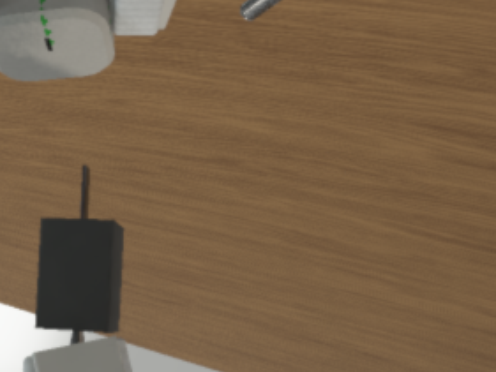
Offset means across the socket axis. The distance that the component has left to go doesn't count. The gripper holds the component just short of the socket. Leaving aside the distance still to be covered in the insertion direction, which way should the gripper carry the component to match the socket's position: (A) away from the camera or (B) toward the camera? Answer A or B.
B
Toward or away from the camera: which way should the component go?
Toward the camera
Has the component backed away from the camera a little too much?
Yes
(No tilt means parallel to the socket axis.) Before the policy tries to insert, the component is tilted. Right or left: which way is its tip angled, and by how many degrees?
Right, 3.4 degrees
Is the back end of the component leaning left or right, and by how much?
Left, 3.4°
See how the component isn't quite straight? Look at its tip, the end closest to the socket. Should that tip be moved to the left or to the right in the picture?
Left
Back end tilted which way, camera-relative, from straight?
Away from the camera.
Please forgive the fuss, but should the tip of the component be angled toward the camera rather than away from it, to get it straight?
No
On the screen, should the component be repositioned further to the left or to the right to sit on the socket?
It should be repositioned further to the left.
